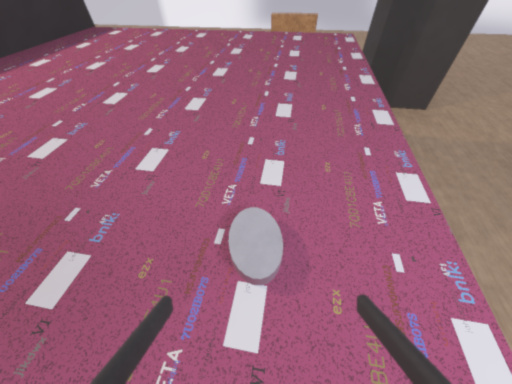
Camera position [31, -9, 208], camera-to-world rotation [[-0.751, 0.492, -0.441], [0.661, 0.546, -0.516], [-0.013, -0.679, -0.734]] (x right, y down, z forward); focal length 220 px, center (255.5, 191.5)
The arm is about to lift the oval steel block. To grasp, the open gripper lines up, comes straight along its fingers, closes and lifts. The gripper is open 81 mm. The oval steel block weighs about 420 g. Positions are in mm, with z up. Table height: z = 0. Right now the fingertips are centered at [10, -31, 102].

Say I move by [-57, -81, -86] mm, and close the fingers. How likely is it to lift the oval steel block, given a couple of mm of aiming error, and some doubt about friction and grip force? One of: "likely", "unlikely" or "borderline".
borderline

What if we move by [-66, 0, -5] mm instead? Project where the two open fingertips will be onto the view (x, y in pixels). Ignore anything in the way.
[277, 227] and [413, 226]

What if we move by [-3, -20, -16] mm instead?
[169, 279] and [315, 278]

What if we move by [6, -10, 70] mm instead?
[41, 192] and [398, 188]

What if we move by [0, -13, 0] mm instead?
[161, 282] and [330, 281]

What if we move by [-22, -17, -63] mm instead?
[214, 290] and [323, 289]

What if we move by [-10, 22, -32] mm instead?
[228, 343] and [383, 342]

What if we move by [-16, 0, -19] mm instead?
[211, 292] and [359, 291]

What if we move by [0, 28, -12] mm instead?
[213, 366] and [405, 365]
